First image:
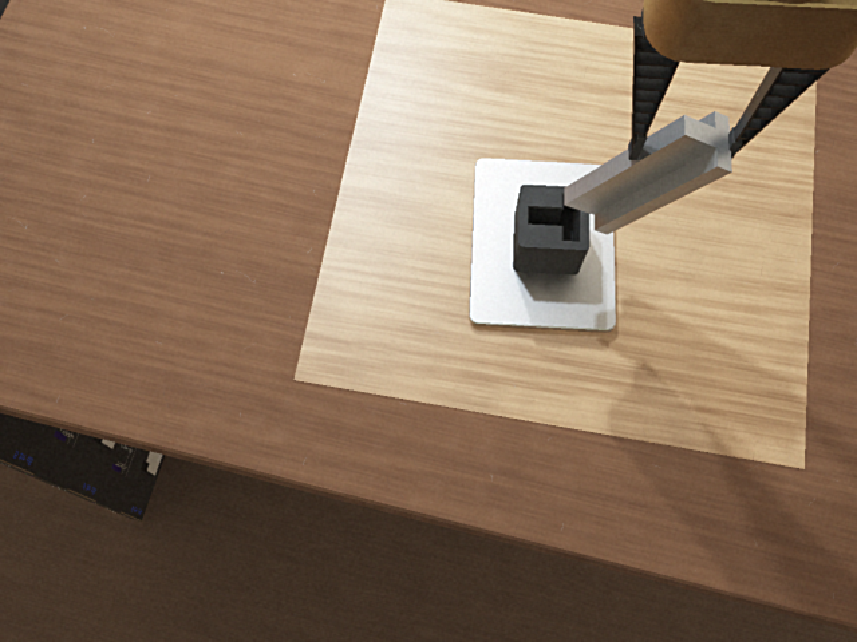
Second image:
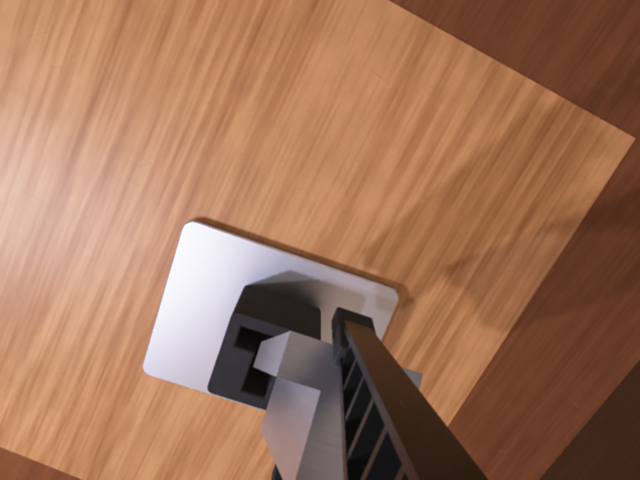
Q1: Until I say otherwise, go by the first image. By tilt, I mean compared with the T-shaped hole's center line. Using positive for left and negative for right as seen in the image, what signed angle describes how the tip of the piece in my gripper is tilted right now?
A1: 29°
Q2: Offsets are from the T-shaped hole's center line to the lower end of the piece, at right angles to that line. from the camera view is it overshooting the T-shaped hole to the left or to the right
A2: to the right
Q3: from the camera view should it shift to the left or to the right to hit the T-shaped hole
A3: to the left
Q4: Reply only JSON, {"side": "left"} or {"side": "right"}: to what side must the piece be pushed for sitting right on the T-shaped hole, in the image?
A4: {"side": "left"}
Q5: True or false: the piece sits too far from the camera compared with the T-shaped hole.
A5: False
